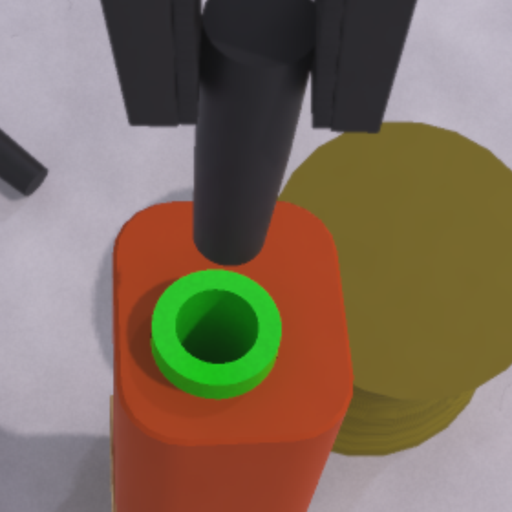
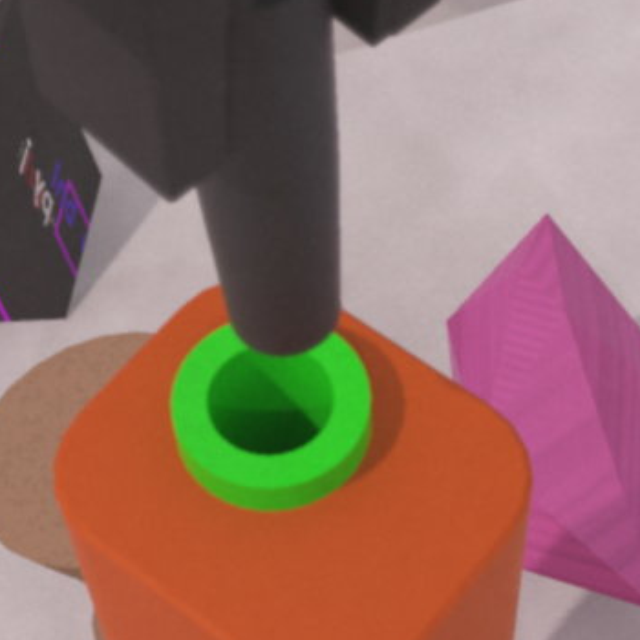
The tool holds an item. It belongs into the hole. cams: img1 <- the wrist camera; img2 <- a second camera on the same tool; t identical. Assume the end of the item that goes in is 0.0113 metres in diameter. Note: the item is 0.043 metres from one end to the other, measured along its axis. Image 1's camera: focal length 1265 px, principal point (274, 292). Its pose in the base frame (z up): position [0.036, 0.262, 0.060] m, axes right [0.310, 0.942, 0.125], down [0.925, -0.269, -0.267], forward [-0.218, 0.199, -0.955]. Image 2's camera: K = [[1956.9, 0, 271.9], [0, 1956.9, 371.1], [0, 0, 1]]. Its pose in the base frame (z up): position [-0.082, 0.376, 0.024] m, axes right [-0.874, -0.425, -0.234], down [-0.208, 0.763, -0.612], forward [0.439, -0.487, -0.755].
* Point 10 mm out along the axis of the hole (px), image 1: (222, 292)
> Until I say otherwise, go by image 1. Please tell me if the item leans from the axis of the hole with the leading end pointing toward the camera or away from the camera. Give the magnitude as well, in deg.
Away, 1.4°
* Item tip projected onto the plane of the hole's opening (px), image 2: (295, 421)
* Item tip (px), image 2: (284, 308)
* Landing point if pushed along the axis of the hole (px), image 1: (218, 304)
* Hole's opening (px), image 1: (217, 326)
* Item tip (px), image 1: (228, 234)
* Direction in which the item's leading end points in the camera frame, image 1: [-0.11, 0.46, 0.88]
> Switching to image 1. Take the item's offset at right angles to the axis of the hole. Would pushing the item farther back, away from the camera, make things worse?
Yes
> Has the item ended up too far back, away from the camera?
Yes
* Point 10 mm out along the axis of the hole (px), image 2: (263, 343)
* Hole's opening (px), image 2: (270, 399)
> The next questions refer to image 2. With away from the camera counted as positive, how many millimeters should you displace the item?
3 mm
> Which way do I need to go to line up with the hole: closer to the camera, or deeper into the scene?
Deeper into the scene.
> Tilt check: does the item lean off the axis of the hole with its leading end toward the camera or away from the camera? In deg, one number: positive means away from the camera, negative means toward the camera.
-1.1
